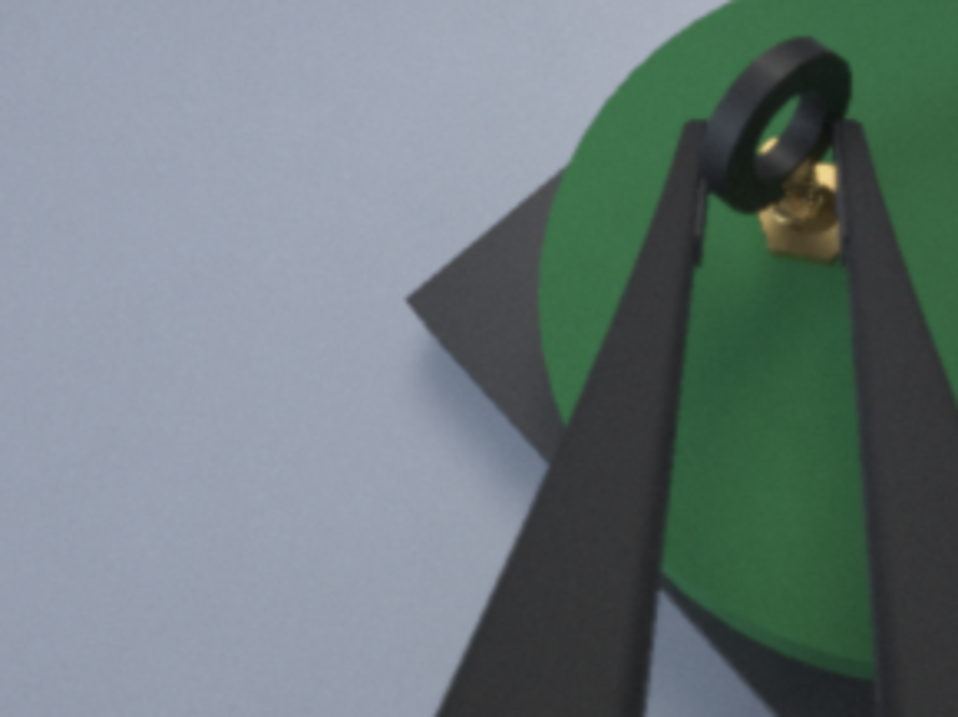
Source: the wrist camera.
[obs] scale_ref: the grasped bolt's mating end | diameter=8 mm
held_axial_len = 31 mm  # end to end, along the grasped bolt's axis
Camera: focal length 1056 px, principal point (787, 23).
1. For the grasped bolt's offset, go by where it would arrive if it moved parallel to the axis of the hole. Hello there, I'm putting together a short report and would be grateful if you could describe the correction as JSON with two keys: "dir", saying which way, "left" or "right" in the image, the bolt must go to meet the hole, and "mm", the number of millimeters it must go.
{"dir": "right", "mm": 2.4}
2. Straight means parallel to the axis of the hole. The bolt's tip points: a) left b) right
b
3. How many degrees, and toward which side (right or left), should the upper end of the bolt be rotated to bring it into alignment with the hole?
3° to the right
